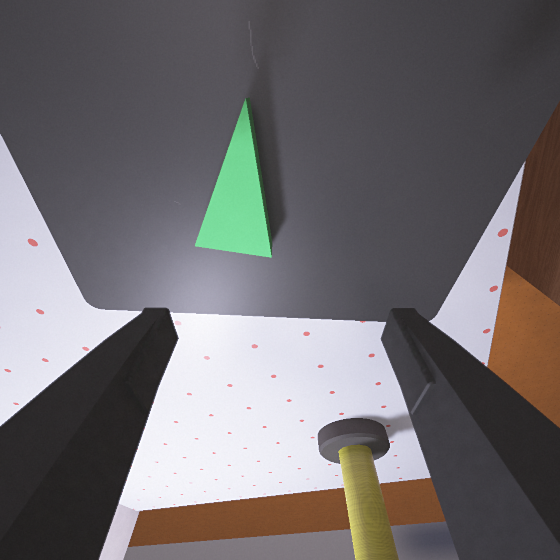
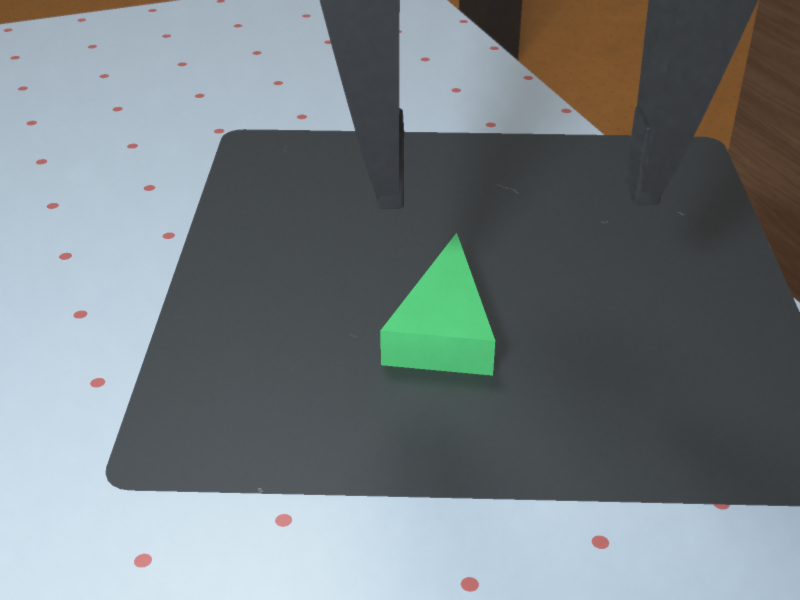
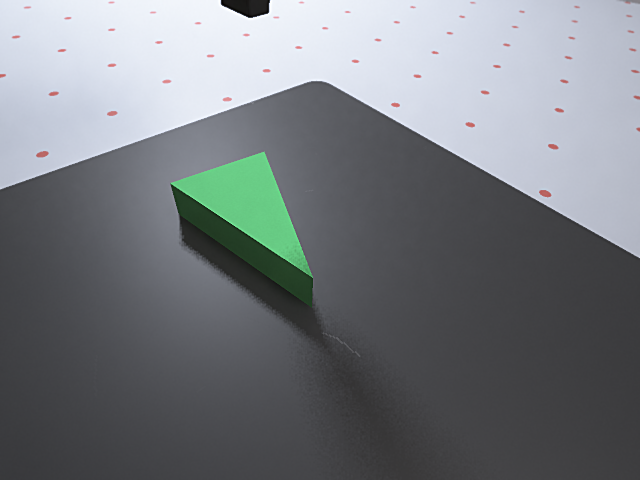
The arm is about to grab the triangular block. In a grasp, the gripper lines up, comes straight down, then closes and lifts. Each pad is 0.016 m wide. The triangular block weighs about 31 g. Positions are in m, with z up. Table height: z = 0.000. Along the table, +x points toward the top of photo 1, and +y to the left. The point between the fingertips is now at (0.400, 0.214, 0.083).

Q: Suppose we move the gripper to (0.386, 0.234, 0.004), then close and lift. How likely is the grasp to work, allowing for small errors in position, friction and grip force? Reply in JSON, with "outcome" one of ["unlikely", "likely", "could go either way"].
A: {"outcome": "could go either way"}

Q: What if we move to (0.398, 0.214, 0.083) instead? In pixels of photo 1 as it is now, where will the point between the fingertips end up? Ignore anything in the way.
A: (279, 328)

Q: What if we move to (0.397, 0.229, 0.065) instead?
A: (247, 300)

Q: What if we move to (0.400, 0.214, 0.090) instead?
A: (279, 337)

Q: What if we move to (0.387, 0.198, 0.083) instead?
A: (316, 345)

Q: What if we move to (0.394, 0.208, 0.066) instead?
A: (292, 306)

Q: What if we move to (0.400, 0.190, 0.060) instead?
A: (329, 289)

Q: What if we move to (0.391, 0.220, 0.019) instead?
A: (270, 260)

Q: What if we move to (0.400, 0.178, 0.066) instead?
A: (357, 298)
